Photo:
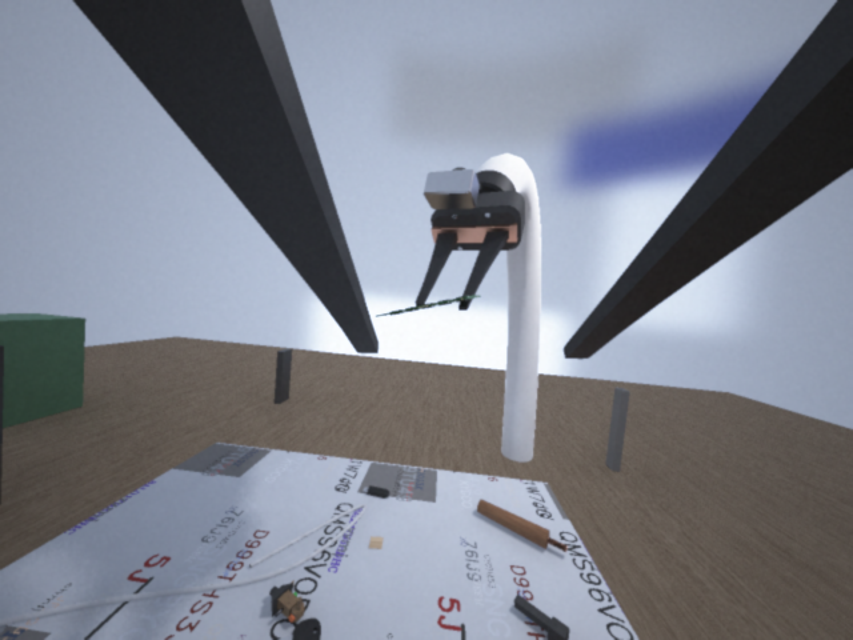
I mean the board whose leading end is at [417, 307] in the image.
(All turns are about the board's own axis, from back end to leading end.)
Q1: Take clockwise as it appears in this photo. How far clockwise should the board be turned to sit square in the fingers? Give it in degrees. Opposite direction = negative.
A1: 14
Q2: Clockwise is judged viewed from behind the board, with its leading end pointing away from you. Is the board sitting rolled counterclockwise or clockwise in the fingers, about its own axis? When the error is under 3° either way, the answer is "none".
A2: clockwise
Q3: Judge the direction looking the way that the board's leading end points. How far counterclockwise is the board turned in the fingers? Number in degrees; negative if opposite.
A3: -14
